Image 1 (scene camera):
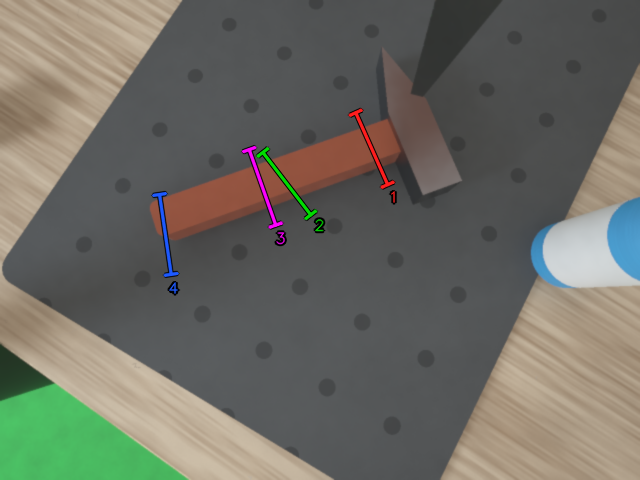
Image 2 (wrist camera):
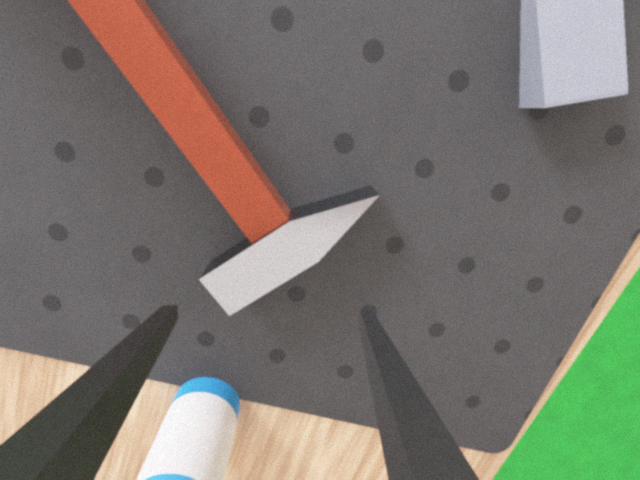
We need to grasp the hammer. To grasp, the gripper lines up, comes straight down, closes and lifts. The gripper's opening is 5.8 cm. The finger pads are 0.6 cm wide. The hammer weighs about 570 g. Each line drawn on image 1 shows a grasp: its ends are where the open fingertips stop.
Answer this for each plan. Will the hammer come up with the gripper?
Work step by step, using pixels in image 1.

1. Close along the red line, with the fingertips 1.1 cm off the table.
Open fingertips: [355, 112] and [387, 184]
Way in: clear.
The fingers overlap it by 1.0 cm from their tips.
Width at the pads: 2.4 cm
Once gripped, the pads press on it head-on.
Weight: about 570 g
Center of mass: [399, 141], 2.0 cm horizontally from the middle of where it's gripped
The pads can hold that.
Answer: Yes.
